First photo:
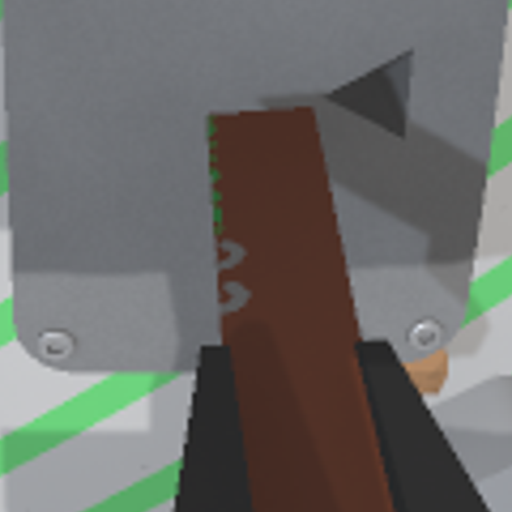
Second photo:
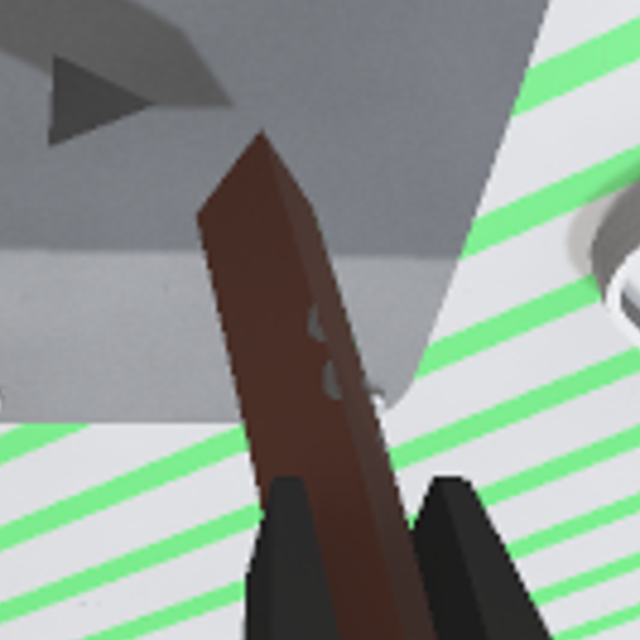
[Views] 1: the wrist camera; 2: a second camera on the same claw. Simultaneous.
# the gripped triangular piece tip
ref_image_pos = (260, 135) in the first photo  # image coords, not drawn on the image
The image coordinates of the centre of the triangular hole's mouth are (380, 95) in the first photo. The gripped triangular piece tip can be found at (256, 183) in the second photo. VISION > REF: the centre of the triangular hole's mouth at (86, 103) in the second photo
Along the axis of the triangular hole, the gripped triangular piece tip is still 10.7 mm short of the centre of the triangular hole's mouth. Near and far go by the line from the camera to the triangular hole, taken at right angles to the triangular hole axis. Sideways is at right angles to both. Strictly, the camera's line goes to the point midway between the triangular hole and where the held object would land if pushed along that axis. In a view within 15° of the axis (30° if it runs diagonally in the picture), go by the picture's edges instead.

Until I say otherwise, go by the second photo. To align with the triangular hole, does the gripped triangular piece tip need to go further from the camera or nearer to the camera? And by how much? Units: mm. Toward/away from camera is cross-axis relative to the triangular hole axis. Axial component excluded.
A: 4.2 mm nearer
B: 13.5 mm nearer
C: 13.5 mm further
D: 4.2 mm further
A
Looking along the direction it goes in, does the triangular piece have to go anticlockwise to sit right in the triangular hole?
Yes
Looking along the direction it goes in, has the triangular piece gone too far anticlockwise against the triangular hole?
No
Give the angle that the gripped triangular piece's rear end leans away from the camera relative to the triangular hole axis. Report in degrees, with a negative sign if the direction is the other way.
-3
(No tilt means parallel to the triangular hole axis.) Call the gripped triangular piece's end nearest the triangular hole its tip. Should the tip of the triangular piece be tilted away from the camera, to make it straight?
No
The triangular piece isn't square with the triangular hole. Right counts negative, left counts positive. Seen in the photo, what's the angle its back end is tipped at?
-3°
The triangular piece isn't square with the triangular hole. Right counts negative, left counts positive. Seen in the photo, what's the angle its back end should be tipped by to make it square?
3°
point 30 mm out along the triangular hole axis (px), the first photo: (437, 226)
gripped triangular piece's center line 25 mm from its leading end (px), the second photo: (309, 371)
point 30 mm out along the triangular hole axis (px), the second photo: (109, 327)
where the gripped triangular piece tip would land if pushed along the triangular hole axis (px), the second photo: (240, 111)
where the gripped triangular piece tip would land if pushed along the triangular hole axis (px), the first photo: (250, 93)
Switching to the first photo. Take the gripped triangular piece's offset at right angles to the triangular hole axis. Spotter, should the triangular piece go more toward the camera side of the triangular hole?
No
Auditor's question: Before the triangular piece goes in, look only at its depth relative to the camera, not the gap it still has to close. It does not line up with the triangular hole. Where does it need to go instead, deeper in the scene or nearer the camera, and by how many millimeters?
Deeper in the scene, 6.0 mm
